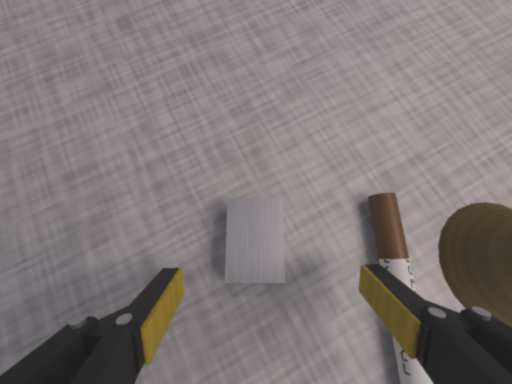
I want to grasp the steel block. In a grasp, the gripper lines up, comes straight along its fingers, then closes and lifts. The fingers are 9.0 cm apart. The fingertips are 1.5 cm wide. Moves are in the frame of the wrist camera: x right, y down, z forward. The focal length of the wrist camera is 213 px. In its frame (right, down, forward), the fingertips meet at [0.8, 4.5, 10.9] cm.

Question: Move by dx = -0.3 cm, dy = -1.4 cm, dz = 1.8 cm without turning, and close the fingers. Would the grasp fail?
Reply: No.

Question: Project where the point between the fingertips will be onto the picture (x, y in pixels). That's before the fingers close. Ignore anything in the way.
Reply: [265, 242]

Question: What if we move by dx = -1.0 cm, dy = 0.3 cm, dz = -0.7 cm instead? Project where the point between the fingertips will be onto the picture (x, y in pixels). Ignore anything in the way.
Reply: [252, 290]

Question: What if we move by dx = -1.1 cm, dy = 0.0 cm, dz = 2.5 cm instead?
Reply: [250, 263]

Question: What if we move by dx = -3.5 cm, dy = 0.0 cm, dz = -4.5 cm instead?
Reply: [168, 339]

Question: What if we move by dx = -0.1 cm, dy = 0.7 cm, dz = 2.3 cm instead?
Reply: [267, 274]

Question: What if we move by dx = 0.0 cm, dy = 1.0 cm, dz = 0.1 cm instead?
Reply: [271, 297]

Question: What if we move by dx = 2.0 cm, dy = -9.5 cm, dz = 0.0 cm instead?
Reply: [310, 94]

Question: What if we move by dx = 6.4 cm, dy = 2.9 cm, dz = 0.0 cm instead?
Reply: [396, 335]
